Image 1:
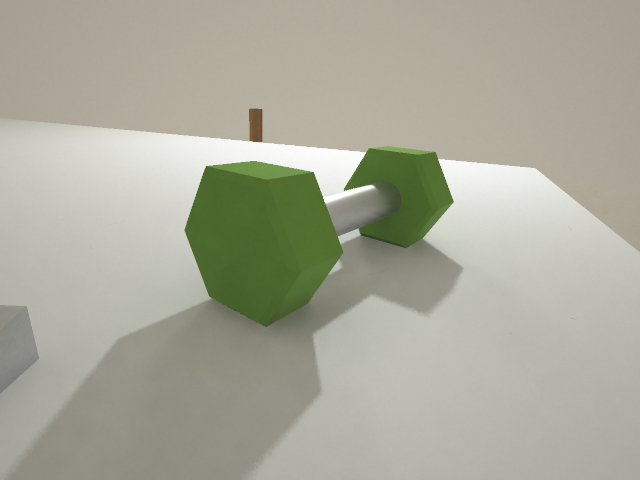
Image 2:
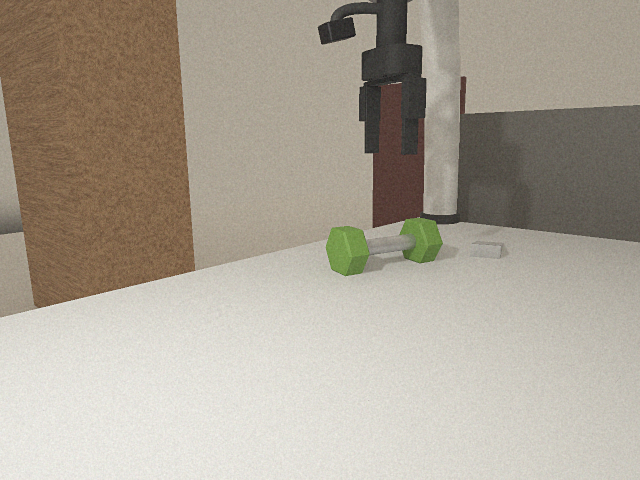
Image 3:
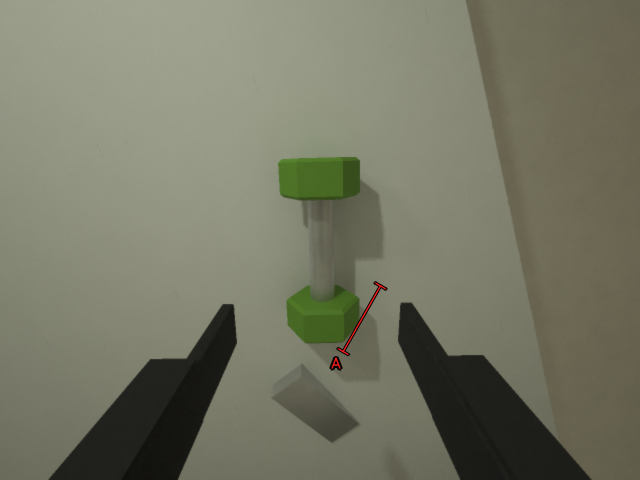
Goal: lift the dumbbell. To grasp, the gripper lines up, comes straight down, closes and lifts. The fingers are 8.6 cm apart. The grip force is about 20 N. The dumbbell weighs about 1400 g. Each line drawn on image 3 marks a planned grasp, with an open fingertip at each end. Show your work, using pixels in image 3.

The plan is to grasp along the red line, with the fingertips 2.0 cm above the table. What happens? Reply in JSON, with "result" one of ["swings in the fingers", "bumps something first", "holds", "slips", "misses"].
Open fingertips: [343, 351] and [380, 285]
Way in: clear.
The fingers overlap it by 2.4 cm from their tips.
They meet a corner or a slope.
That's too steep for friction to hold.
Answer: {"result": "slips"}
